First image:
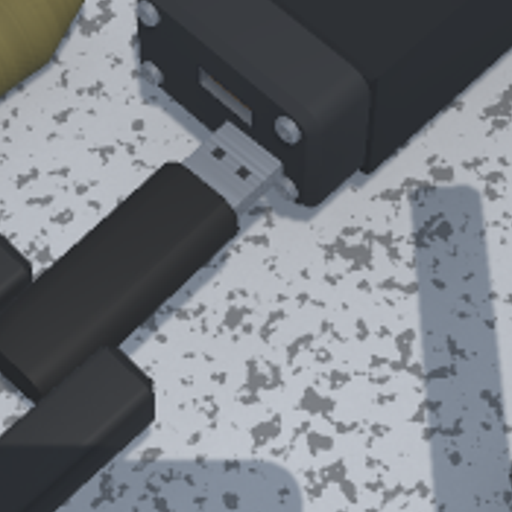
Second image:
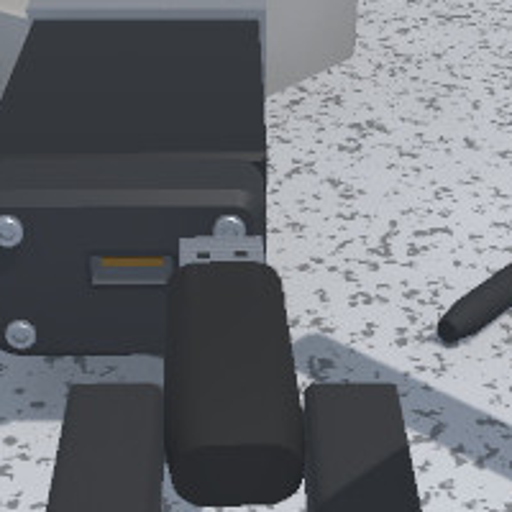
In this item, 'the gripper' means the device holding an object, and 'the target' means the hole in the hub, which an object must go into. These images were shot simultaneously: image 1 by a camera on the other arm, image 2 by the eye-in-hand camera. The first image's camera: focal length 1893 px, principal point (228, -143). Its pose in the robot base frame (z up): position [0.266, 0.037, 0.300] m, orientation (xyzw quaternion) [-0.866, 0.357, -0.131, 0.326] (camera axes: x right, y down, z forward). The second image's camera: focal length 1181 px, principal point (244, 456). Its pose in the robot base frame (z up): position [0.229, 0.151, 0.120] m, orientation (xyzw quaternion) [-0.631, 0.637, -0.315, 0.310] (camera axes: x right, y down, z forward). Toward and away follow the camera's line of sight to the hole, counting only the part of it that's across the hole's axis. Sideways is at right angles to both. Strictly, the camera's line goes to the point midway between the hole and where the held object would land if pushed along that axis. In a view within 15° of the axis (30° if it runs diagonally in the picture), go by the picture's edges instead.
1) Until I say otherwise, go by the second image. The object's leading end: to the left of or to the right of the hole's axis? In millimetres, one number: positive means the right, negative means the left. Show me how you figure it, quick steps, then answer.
Tip at (220, 250), hole at (132, 269)
Gap along the axis ≈ 6.8 mm
Pushed straight in, it lands at (221, 228)
Its miss has a component of 85.7 px to the right
Scale that way ≈ 6.59 px/mm
Offset = 85.7 / 6.59 = 13.0 mm
Answer: 13.0
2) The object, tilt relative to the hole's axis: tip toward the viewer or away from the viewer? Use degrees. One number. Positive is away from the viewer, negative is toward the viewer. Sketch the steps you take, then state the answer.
If it were straight, the object would be seen about 28° from end-on
It's seen about 27° from end-on
Its rear end leans 28 - 27 = 1° toward the viewer, so its tip points away from the viewer
Answer: 1
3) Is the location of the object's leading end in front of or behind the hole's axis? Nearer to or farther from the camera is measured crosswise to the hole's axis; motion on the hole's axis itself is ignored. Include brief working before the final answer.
The second image: tip at (220, 250), hole at (132, 269)
The first image: tip at (255, 148), hole at (225, 97)
Let g be the gap along the axis, d the offset away from the second image's camera, and s the offset to the right in the second image
s ≈ 13.0 mm
In the second image it looks -4.8 mm out along the axis: 0.48 g + 0.87 d - 0.06 s = -4.8
In the first image it looks 1.6 mm out along the axis: 0.92 g + 0.36 d - 0.13 s = 1.6
Solving: g = 6.9 mm, d = -8.4 mm
Answer: In front
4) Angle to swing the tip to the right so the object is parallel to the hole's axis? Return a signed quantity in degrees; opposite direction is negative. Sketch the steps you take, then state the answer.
Tip at (220, 250)
50 mm back along its center line: (236, 457)
If it were straight, that would be at (218, 459)
The difference has a component of 17.5 px to the right
At about 8.89 px/mm, that's 17.5 / 8.89 = 2.0 mm
Its rear end leans asin(2.0 / 50) = 2° that way, so its tip points to the left
Answer: 2
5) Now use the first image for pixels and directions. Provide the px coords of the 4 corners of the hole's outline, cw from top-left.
(199, 67), (251, 110), (251, 127), (200, 83)
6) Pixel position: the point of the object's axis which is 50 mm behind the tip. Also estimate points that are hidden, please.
(27, 357)
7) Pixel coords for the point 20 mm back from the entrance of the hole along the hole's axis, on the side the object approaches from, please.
(138, 168)
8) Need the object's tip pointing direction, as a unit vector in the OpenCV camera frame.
[0.68, -0.55, 0.48]
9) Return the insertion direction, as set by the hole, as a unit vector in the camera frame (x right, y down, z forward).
[0.71, -0.53, 0.46]
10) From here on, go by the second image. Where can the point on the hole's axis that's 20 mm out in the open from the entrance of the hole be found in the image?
(122, 338)
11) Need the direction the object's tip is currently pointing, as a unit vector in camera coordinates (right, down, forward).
[-0.05, -0.61, 0.79]
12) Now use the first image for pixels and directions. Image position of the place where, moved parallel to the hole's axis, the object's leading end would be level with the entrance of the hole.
(284, 123)
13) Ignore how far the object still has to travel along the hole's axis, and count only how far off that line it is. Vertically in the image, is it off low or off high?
Low
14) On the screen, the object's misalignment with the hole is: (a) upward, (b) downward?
(b) downward
